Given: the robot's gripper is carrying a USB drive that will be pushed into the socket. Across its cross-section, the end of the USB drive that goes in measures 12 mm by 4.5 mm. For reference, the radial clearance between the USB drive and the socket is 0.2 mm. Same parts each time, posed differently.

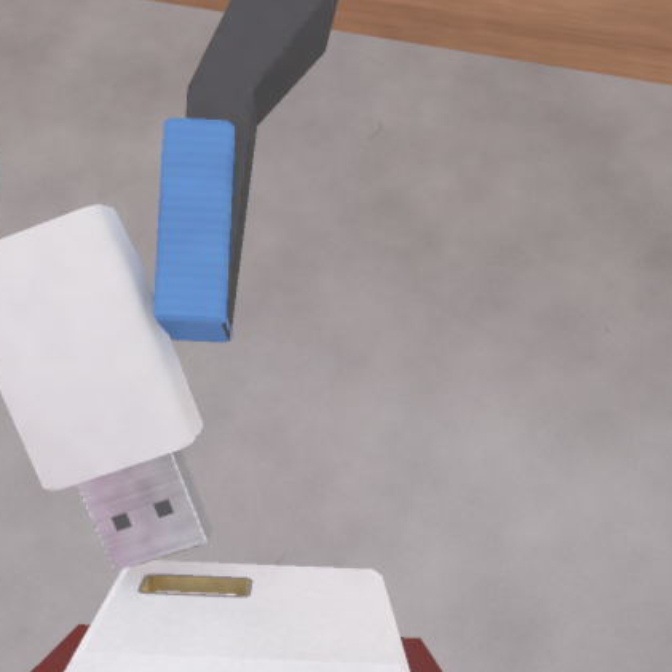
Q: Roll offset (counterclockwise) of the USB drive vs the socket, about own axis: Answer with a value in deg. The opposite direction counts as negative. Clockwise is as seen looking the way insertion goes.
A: -2.8

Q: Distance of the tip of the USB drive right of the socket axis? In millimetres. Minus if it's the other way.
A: -4

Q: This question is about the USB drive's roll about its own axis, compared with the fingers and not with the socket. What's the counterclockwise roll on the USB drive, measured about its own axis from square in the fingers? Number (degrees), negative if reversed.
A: -2.7

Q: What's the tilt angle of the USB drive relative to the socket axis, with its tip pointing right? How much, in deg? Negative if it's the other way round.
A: +21.5

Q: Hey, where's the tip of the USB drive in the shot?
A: (164, 551)

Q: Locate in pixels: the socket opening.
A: (196, 585)

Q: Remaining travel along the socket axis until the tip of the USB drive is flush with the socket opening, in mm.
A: 4 mm

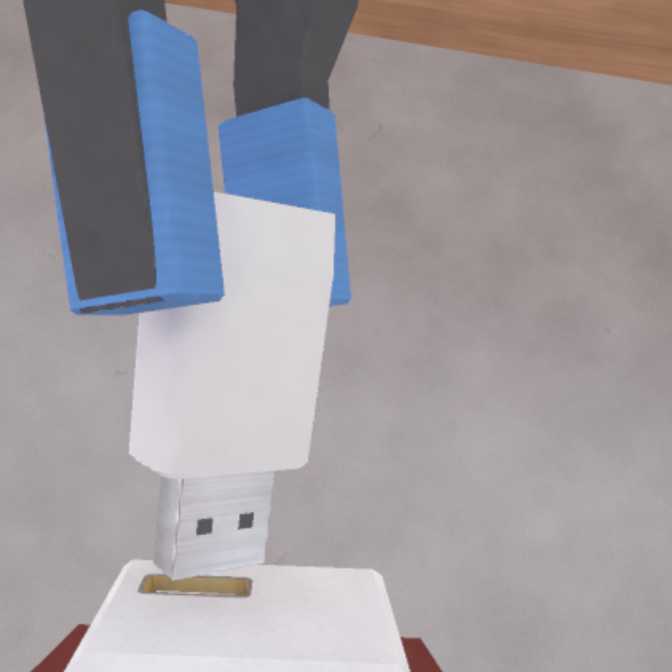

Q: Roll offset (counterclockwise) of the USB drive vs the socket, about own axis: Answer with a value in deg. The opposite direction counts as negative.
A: +37.4

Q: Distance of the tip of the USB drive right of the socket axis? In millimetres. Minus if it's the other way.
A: +1

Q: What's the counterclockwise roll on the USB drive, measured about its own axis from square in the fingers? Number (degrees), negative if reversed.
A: -23.9

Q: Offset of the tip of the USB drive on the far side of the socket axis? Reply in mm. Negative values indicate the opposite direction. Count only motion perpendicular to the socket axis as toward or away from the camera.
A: -7

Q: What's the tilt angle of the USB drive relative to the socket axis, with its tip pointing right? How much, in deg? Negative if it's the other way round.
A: -4.6

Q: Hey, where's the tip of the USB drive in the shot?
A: (209, 564)

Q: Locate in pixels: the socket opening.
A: (196, 585)

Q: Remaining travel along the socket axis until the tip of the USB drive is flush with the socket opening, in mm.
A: 5 mm

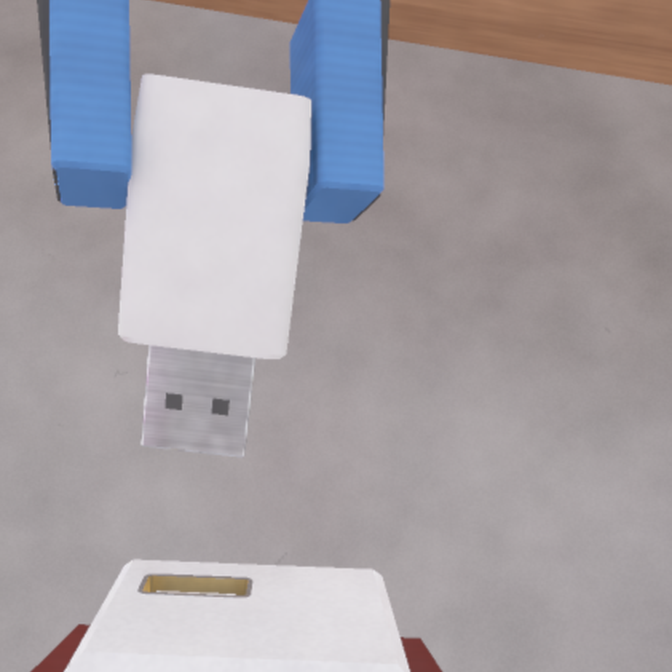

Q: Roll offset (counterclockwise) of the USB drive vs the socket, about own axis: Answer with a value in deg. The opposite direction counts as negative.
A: +2.1

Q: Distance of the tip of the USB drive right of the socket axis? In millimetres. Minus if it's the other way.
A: -1

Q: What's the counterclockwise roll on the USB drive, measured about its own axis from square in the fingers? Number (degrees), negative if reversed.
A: -12.1

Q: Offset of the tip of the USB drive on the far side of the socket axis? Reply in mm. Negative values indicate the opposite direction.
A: +1

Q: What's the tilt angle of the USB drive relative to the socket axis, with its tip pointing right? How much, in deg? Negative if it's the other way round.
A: -4.5

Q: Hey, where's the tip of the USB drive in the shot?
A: (194, 447)

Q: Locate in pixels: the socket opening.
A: (196, 585)

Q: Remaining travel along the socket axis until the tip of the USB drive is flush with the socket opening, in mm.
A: 17 mm

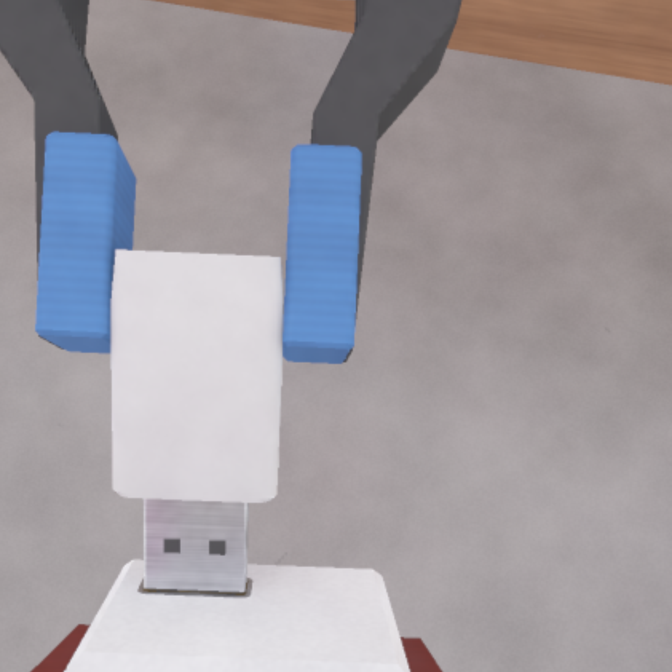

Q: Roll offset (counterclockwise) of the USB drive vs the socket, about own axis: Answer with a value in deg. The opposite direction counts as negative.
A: 0.0

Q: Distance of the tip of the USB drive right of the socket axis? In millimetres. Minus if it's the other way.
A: 0

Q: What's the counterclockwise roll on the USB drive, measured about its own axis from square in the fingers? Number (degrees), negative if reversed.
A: 0.0

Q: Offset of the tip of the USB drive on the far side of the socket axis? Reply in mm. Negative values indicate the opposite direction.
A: 0

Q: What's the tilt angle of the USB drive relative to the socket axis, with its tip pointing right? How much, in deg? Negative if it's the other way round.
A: +0.1

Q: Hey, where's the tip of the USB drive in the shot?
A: (196, 584)

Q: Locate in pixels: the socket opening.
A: (196, 585)

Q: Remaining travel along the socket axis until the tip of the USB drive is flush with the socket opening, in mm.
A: 0 mm

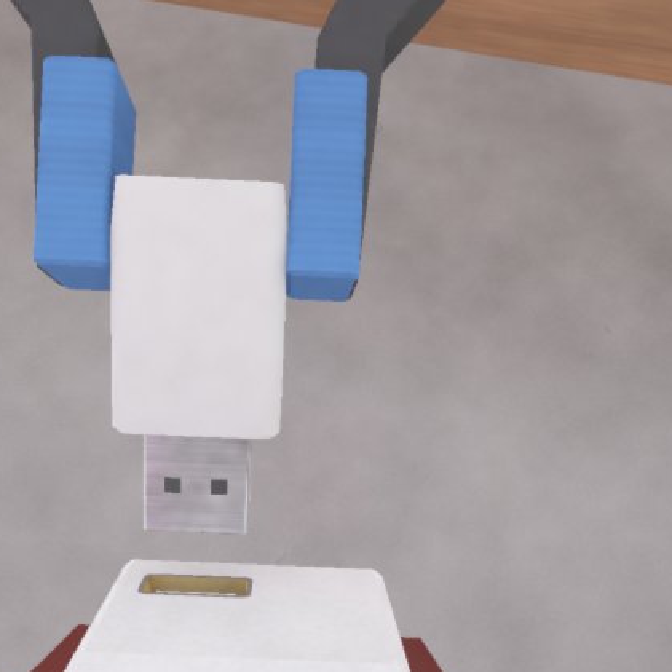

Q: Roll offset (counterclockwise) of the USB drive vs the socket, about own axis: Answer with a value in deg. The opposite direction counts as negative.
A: 0.0

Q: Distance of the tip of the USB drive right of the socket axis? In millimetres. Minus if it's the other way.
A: 0

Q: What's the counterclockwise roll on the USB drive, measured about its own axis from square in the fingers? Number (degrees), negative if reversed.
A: 0.0

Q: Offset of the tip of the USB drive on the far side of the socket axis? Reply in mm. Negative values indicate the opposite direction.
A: 0

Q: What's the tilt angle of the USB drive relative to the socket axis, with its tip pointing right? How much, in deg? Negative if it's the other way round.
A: 0.0

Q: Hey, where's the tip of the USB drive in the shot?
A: (197, 526)

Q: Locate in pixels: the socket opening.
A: (196, 585)

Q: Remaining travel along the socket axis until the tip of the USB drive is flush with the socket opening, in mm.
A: 8 mm

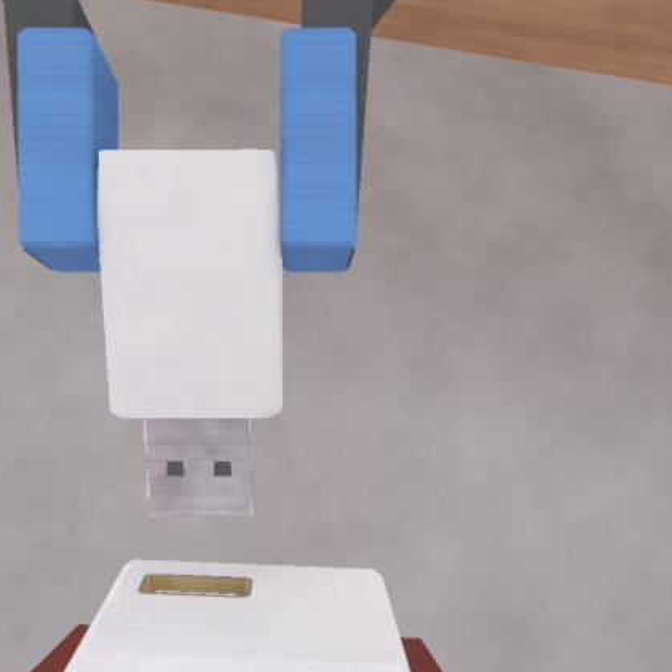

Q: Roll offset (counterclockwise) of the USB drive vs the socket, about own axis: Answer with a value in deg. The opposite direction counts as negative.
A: 0.0

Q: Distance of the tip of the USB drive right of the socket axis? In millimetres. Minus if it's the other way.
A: +1

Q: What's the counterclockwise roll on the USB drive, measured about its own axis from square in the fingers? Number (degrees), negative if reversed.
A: 0.0

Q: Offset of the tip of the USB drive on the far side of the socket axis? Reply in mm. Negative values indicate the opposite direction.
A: -1

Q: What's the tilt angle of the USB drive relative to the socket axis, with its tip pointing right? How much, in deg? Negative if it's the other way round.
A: +2.9

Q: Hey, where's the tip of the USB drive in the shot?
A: (203, 510)

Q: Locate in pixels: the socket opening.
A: (196, 585)

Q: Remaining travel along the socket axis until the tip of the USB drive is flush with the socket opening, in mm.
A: 10 mm

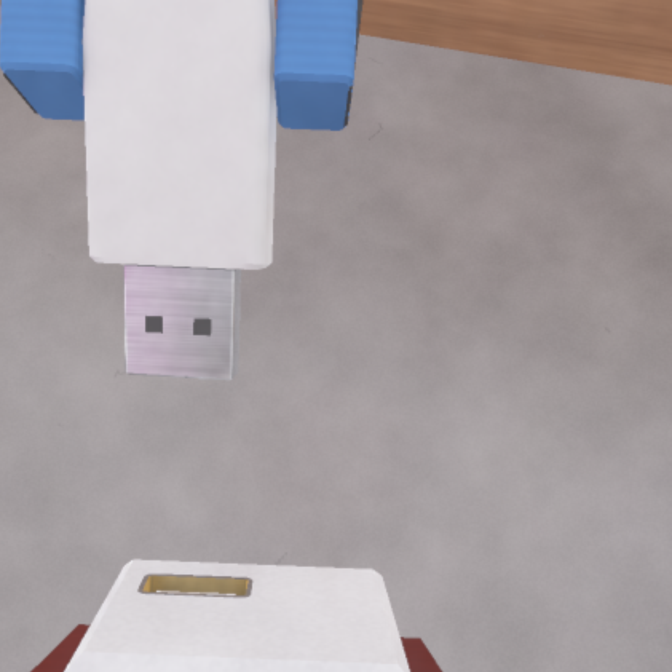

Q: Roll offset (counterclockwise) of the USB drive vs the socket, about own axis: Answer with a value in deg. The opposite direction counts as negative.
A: -5.6

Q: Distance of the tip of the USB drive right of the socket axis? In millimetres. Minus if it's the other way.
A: -2

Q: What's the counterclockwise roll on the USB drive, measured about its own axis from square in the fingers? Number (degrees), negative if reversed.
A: -4.1

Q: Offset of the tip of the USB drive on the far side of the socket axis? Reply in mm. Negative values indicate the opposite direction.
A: -1

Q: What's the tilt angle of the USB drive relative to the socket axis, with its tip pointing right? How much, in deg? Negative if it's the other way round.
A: +0.6

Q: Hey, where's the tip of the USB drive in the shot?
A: (183, 374)

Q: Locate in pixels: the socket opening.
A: (196, 585)

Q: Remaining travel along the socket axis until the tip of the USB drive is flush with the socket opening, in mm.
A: 26 mm

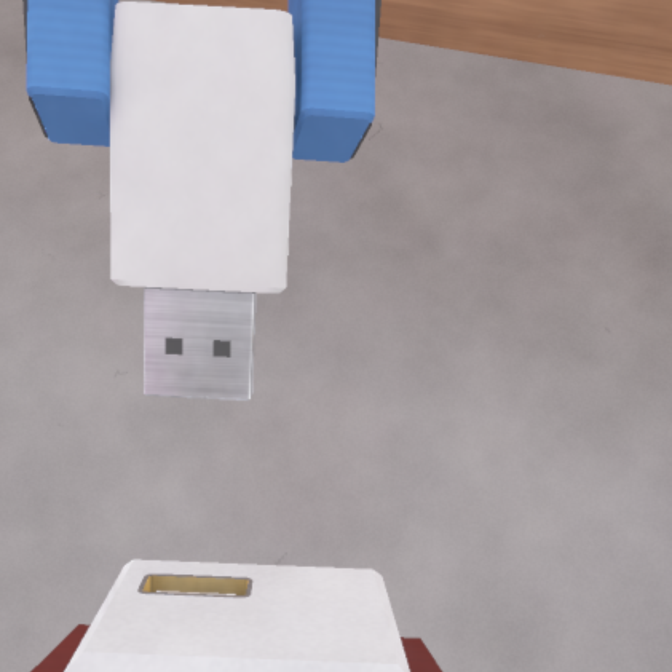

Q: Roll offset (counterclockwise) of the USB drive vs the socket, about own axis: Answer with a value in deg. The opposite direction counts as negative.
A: 0.0

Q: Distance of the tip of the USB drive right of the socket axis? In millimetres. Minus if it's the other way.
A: 0

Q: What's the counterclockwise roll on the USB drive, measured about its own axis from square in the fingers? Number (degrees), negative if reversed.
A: -8.0

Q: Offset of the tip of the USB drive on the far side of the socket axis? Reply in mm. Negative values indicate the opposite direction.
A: 0

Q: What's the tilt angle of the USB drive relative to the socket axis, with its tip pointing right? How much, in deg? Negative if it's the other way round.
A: -0.2

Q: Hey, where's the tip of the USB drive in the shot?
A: (199, 395)

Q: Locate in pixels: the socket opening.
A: (196, 585)

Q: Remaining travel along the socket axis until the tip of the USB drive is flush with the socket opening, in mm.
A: 23 mm
